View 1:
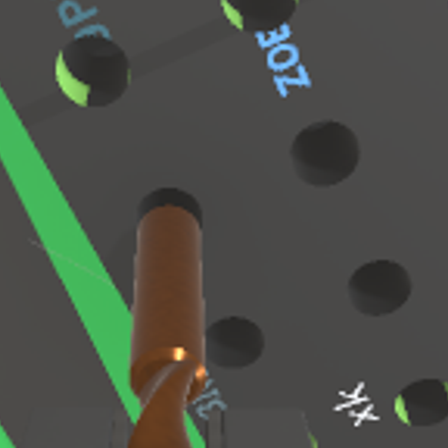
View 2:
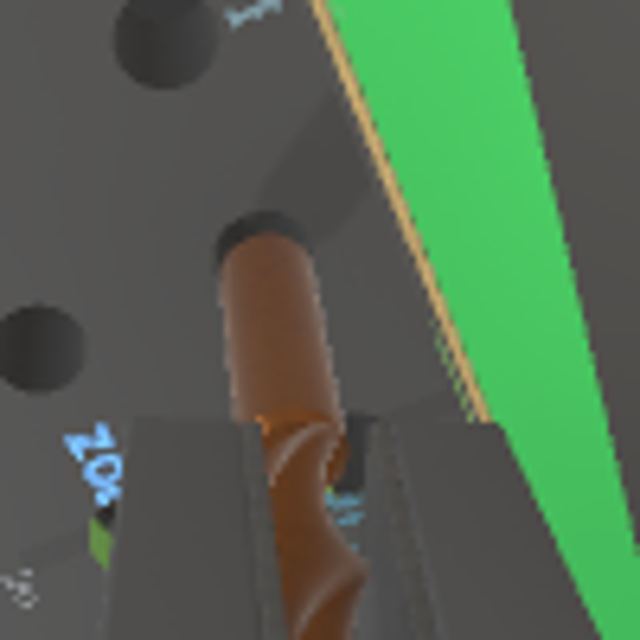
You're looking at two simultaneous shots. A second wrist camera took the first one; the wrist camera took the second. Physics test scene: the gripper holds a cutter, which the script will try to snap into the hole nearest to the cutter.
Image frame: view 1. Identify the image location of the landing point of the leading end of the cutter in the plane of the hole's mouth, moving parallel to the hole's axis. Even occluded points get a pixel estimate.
[169, 219]
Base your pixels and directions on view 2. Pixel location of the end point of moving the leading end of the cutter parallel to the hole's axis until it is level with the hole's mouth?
[263, 257]
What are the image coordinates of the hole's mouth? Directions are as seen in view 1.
[169, 218]
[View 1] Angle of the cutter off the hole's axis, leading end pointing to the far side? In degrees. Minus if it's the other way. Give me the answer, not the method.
0
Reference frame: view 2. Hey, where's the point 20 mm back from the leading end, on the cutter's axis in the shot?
[284, 395]
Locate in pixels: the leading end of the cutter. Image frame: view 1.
[168, 231]
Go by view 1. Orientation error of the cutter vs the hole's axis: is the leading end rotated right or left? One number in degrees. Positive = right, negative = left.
0
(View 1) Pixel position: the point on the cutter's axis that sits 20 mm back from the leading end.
[167, 328]
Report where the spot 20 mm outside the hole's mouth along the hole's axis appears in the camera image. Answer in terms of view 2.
[281, 376]
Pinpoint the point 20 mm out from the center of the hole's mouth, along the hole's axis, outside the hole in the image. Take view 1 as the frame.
[168, 312]
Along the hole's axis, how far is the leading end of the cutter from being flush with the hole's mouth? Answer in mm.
3 mm
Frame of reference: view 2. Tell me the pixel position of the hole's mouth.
[263, 258]
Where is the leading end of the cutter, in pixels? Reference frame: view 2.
[265, 273]
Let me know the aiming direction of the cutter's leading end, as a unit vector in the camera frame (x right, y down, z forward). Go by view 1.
[0.00, -0.56, 0.83]
